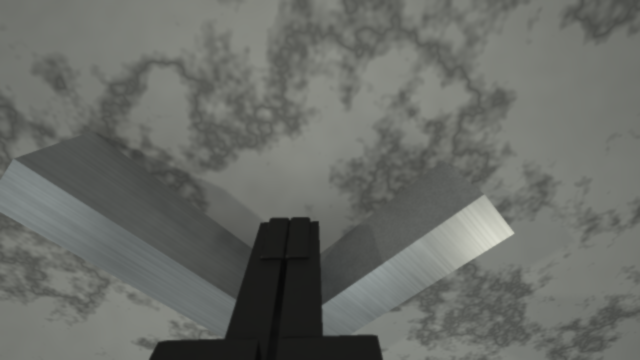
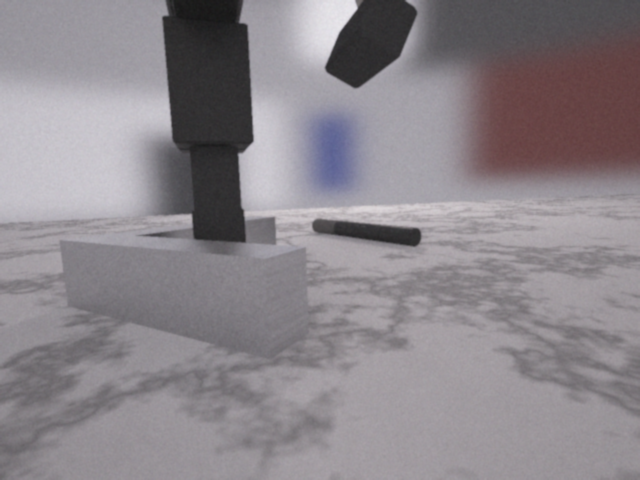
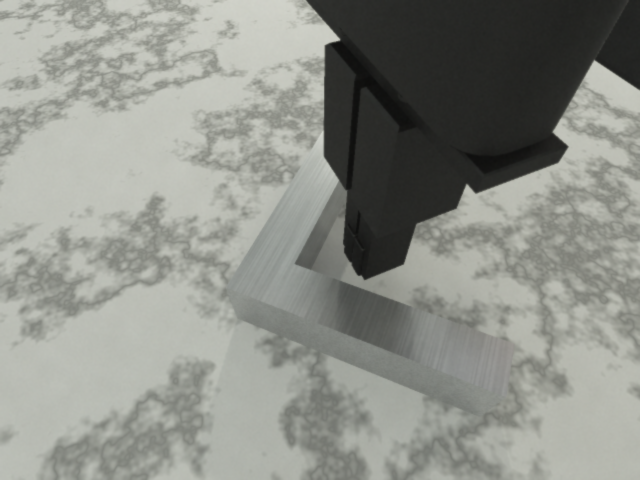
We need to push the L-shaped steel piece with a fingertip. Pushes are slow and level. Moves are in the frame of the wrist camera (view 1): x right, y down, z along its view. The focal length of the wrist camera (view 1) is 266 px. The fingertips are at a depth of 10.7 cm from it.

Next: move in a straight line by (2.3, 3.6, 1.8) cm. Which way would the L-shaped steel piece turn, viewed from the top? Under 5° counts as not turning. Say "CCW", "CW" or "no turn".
CW

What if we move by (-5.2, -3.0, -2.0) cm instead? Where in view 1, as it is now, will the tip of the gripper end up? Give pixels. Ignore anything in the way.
(129, 163)

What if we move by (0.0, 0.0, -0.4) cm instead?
(290, 243)

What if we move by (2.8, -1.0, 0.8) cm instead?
(358, 214)

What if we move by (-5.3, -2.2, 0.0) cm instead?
(160, 188)

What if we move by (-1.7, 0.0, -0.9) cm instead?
(244, 247)
